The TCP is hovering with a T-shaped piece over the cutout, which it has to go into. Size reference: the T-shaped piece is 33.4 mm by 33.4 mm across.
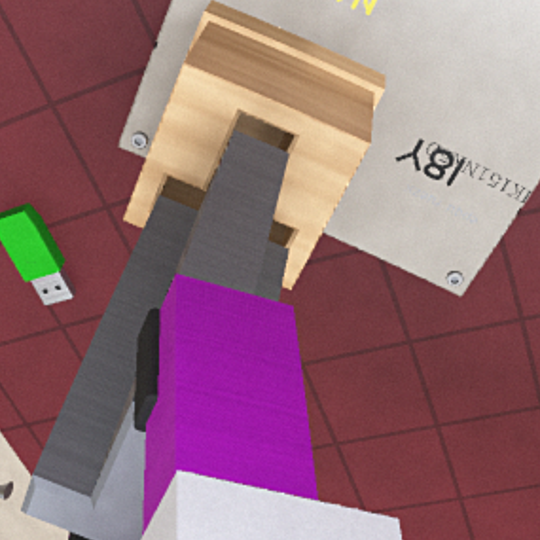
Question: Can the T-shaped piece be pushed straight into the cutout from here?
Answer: Yes. It's lined up and straight, so push it straight in.
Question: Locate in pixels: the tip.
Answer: (235, 197)
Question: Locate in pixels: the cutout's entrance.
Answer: (240, 182)
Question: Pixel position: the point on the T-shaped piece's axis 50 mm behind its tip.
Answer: (194, 321)
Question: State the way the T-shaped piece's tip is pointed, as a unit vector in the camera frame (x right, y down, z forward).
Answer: [0.19, -0.69, 0.70]
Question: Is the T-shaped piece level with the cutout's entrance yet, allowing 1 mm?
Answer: No
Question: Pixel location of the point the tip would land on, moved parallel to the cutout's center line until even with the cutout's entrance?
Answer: (240, 182)
